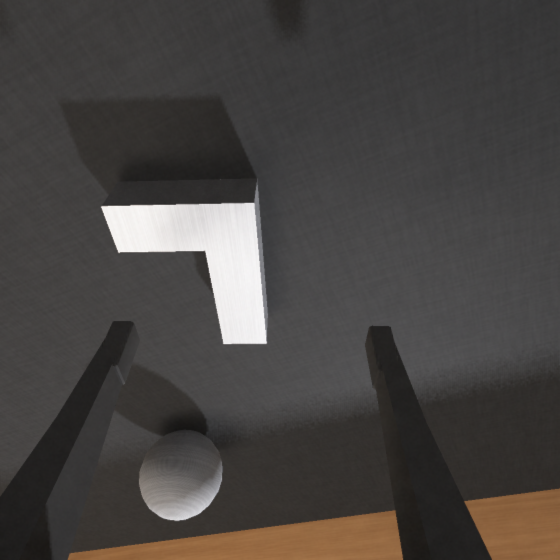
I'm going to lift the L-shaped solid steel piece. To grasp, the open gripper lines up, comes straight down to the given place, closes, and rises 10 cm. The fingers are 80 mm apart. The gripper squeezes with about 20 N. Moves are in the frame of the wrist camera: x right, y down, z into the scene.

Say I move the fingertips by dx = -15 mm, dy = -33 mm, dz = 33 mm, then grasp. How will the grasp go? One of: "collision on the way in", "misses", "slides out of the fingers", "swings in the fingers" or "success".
success
